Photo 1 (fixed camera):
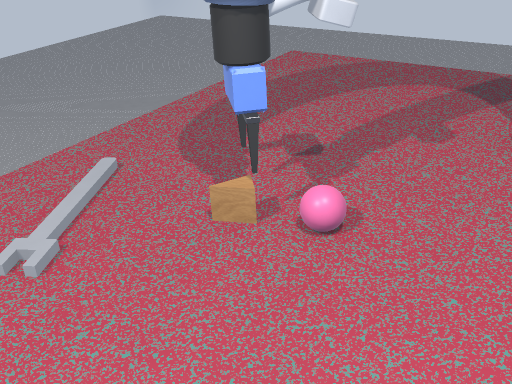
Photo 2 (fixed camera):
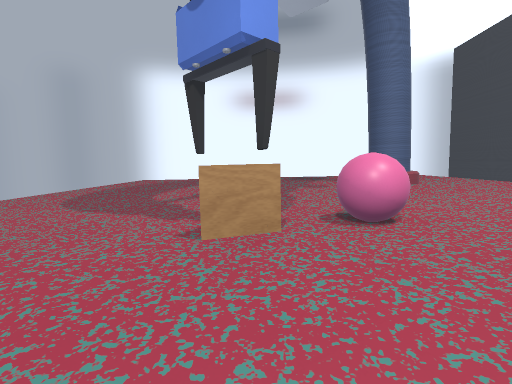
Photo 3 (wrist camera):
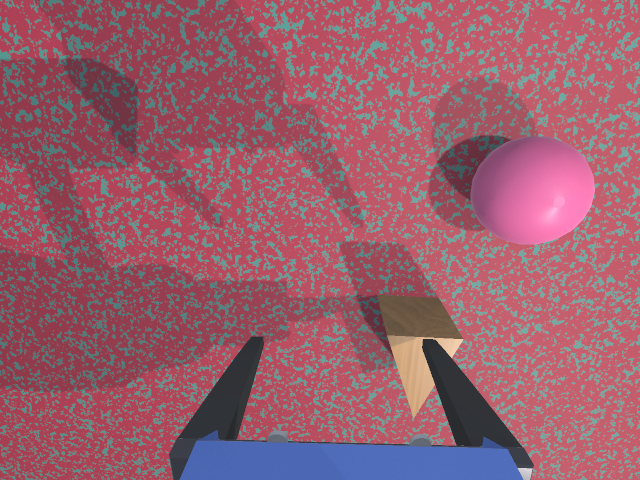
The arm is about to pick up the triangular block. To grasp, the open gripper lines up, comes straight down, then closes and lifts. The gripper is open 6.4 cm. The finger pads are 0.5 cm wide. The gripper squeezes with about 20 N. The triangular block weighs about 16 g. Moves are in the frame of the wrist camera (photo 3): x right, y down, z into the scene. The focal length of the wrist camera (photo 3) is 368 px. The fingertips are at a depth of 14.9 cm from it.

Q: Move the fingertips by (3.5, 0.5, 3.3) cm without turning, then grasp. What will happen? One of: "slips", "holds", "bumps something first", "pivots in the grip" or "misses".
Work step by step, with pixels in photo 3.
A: Open fingertips: (343, 332) and (474, 335)
Their height above the table: 1.6 cm
Way in: clear.
The fingers overlap it by 2.3 cm from their tips.
Width at the pads: 2.4 cm
Once gripped, the pads press on it about 20° from head-on.
Weight: about 16 g
Center of mass: (412, 340), 0.2 cm horizontally from the middle of where it's gripped
The pads can hold that.
Answer: holds

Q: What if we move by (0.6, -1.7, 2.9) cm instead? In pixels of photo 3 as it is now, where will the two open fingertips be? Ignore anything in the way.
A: (284, 288) and (417, 290)
